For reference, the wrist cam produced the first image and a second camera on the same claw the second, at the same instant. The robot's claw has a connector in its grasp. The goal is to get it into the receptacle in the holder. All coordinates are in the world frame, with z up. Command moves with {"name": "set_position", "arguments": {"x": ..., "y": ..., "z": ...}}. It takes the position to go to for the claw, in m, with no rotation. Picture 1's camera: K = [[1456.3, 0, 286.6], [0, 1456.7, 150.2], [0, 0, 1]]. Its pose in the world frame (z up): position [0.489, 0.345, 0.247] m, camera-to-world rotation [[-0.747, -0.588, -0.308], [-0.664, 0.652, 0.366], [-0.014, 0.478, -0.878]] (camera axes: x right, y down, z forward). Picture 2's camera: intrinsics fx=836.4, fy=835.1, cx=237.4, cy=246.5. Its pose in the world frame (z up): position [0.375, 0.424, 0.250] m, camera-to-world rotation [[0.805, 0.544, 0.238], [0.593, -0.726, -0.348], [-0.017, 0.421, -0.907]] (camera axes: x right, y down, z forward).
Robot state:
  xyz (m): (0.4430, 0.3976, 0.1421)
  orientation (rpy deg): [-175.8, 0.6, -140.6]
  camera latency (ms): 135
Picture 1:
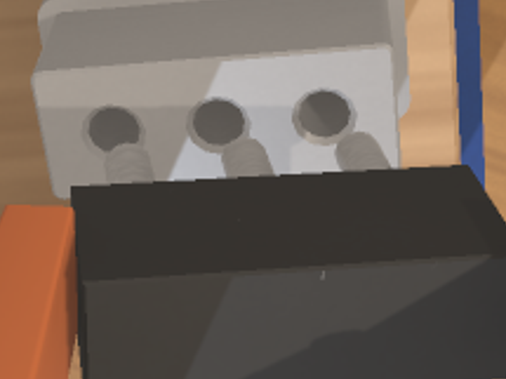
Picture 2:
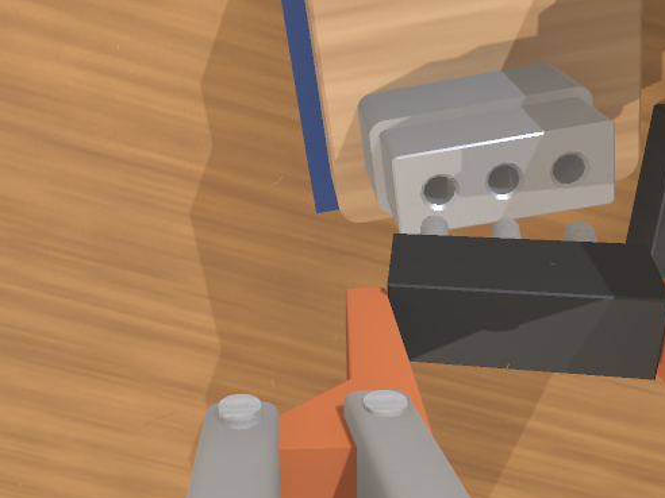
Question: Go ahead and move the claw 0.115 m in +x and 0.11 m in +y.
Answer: {"name": "set_position", "arguments": {"x": 0.5580, "y": 0.5076, "z": 0.1421}}

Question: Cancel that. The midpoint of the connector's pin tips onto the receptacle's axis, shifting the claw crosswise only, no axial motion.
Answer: {"name": "set_position", "arguments": {"x": 0.4432, "y": 0.4026, "z": 0.1421}}
